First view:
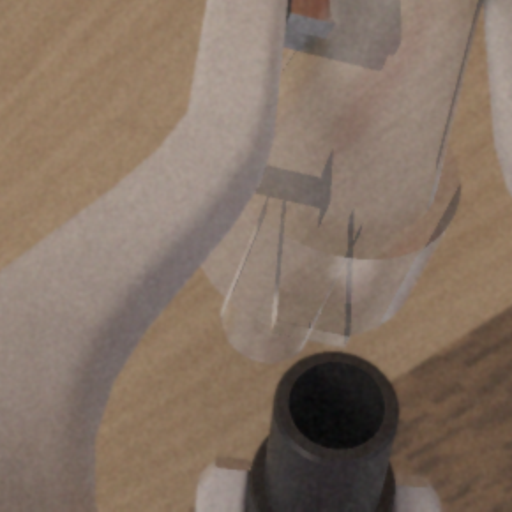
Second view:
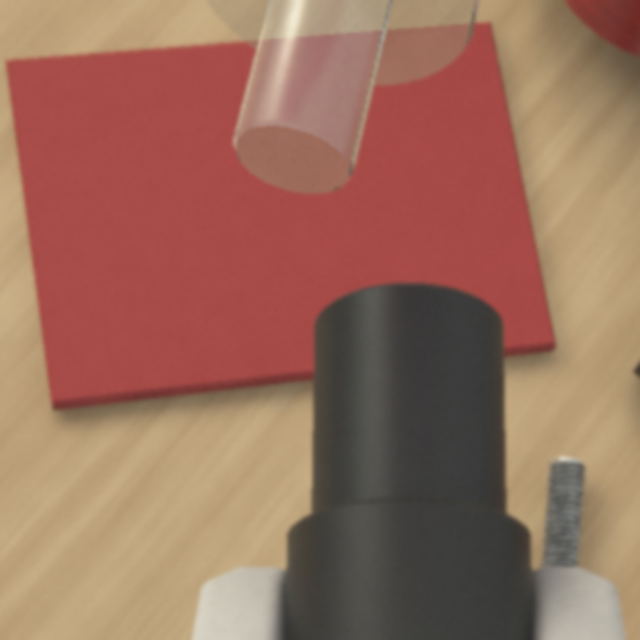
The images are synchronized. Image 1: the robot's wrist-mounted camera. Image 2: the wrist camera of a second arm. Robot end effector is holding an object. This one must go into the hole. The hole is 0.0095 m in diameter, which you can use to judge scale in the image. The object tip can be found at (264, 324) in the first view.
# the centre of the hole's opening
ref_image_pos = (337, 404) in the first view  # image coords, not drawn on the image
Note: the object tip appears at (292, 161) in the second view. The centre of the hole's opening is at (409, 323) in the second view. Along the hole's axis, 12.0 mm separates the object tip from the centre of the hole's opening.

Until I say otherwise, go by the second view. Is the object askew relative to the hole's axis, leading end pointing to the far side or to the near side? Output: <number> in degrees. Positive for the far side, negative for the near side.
0
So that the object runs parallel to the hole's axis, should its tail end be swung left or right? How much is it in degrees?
left, 11°
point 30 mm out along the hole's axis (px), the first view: (374, 205)
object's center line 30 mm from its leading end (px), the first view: (364, 101)
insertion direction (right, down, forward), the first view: [-0.10, 0.76, 0.64]
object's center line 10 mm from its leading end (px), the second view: (323, 36)
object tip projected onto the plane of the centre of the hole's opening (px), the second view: (288, 323)
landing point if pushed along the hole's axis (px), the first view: (256, 396)
